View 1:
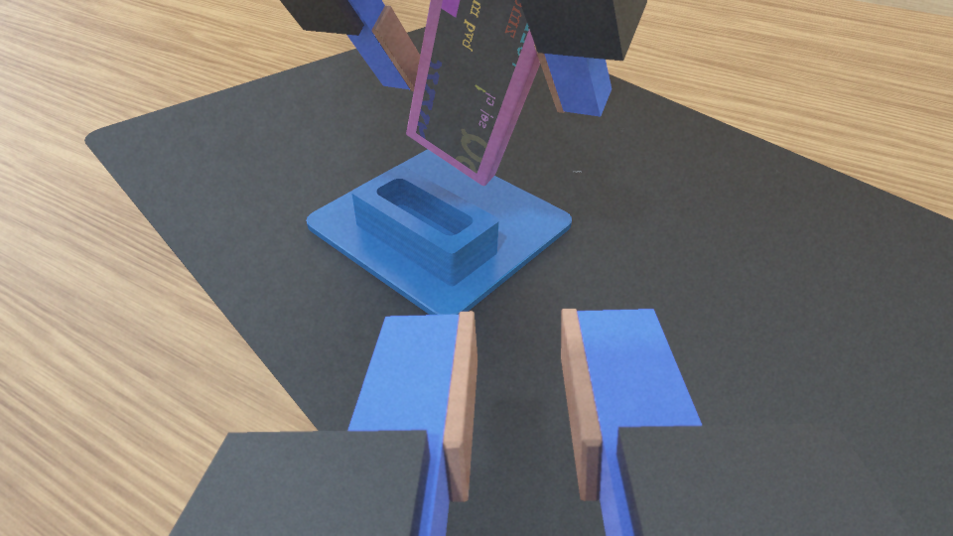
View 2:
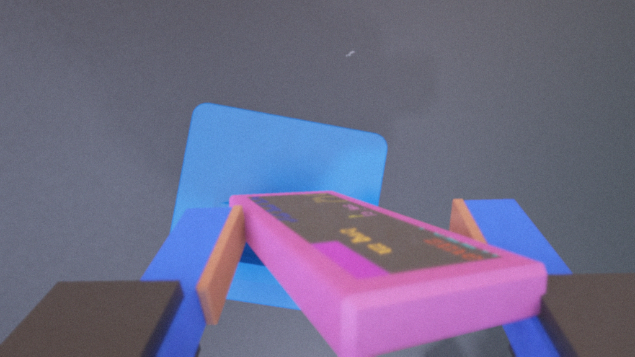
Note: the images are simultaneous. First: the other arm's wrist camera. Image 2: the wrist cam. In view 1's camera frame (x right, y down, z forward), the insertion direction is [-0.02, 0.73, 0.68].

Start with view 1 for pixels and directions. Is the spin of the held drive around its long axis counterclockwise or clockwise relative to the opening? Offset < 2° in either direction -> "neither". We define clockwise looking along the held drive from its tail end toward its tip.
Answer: counterclockwise

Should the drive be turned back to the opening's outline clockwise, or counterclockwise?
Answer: clockwise

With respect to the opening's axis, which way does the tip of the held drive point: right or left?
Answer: left

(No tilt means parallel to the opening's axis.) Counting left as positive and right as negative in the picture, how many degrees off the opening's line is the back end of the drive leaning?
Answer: -11°

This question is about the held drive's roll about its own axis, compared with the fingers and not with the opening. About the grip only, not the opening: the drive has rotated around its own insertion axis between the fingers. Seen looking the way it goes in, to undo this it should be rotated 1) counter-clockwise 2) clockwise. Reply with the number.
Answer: 1

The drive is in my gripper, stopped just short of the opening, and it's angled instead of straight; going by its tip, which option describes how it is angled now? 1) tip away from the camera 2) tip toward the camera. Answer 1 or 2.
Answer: 1

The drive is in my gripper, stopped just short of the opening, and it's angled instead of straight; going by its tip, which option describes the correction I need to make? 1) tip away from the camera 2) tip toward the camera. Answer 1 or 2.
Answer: 2

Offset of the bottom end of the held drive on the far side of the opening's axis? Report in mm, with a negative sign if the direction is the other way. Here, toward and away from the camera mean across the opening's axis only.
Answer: 12.2

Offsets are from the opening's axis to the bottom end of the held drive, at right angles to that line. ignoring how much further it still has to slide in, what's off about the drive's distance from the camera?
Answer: it's too far
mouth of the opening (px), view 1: [423, 205]
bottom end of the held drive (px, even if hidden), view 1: [450, 155]
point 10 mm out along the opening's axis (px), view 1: [422, 181]
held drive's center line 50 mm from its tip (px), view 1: [484, 38]
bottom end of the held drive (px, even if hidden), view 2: [283, 205]
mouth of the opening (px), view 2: [281, 249]
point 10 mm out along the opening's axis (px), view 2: [280, 254]
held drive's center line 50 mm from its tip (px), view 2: [364, 253]
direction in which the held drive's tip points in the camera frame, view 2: [-0.39, -0.11, 0.91]
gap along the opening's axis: 11.9 mm
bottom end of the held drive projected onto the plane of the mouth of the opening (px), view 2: [284, 203]
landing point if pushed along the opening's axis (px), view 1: [450, 184]

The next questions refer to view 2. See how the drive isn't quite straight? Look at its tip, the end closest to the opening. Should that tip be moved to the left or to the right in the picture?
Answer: Right

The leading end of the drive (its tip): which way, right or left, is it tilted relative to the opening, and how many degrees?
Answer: Left, 19°

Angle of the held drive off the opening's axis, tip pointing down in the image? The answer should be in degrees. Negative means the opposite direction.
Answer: -8

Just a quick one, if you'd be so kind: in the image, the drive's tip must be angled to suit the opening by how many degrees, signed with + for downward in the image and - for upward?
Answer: +8°
